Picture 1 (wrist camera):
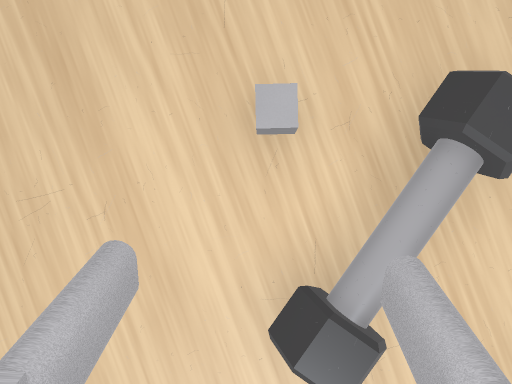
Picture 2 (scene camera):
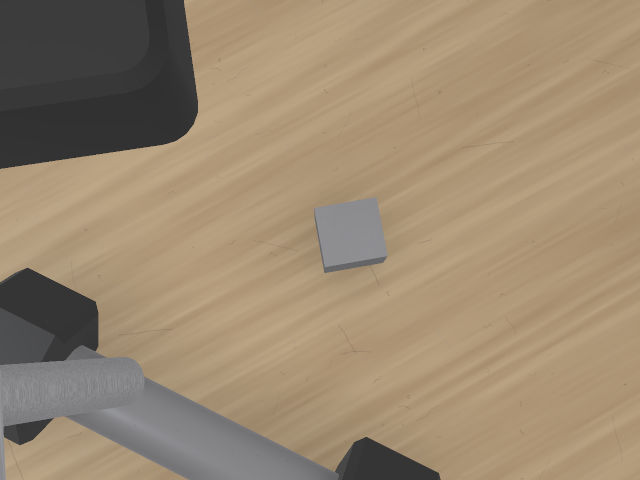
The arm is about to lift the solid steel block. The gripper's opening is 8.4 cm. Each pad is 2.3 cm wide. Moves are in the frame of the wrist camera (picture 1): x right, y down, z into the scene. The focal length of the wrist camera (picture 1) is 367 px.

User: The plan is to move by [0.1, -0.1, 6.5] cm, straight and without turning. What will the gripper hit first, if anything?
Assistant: The dumbbell

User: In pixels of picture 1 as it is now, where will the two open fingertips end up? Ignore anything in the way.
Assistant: [181, 242] and [341, 250]

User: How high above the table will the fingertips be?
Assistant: 2.1 cm
